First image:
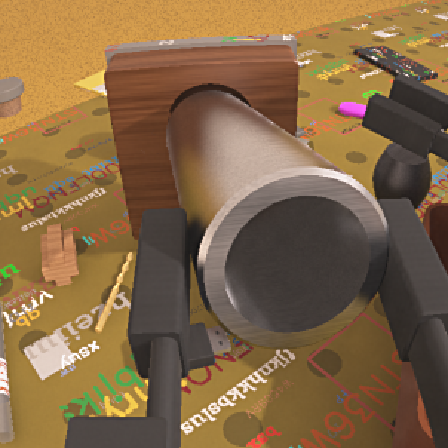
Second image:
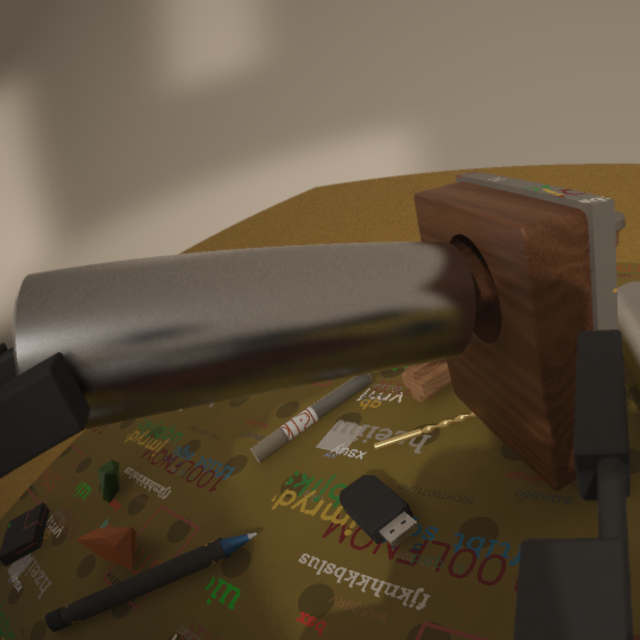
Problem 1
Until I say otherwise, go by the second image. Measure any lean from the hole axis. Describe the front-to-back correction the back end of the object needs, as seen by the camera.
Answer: Leaning away from the camera
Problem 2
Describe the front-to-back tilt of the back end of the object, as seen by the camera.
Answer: Leaning toward the camera
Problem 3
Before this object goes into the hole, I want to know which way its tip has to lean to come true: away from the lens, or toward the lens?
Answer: Toward the lens
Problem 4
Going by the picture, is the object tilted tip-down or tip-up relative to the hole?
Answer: tip-down
